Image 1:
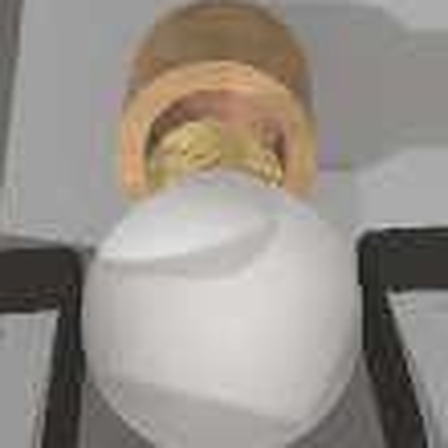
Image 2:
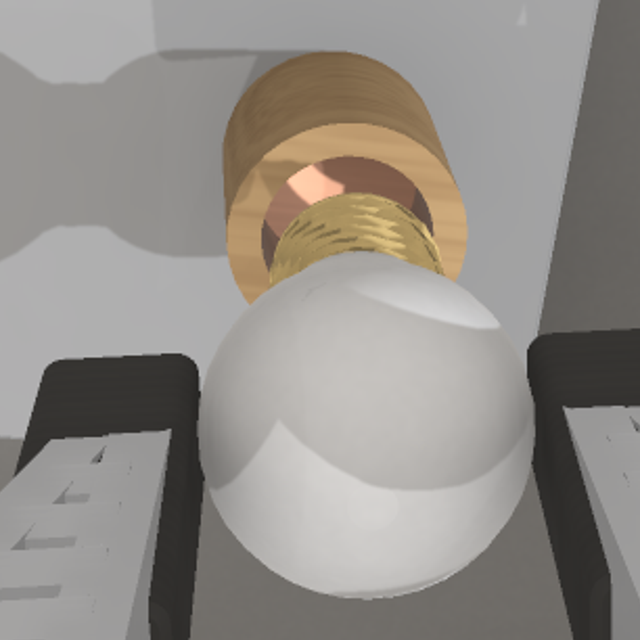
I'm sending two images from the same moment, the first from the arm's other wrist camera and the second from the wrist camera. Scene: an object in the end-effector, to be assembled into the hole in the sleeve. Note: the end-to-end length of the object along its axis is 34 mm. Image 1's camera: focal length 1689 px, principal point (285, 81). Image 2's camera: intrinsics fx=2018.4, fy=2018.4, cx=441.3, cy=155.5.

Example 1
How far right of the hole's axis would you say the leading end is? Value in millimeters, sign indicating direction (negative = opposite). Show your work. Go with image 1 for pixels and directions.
Leading end at (213, 183), hole at (215, 156)
Gap along the axis ≈ 6.1 mm
Pushed straight in, it lands at (214, 156)
Its miss has a component of 1.0 px left
Scale that way ≈ 11.55 px/mm
Offset = 1.0 / 11.55 = 0.1 mm
Answer: -0.1

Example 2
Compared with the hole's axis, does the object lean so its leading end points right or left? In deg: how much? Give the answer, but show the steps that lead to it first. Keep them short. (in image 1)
Leading end at (213, 183)
30 mm back along its center line: (225, 352)
If it were straight, that would be at (202, 354)
The difference has a component of 22.4 px right
At about 15.07 px/mm, that's 22.4 / 15.07 = 1.5 mm
Its rear end leans asin(1.5 / 30) = 3° that way, so its leading end points left
Answer: 3° left
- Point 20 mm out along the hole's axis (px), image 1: (210, 253)
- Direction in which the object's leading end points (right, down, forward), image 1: [-0.07, -0.32, 0.95]
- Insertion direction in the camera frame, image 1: [-0.02, -0.32, 0.95]
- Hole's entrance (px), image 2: (347, 238)
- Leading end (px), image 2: (355, 269)
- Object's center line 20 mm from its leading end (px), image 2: (364, 392)
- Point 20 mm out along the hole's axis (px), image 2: (370, 349)
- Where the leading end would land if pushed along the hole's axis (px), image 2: (349, 238)
